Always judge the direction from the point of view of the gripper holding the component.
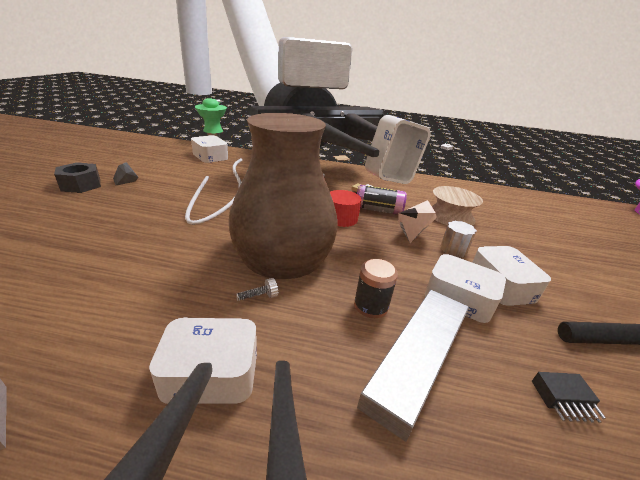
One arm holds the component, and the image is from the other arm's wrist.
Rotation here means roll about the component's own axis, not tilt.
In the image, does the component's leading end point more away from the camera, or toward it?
Toward
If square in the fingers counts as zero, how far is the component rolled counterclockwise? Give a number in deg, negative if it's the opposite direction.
+14
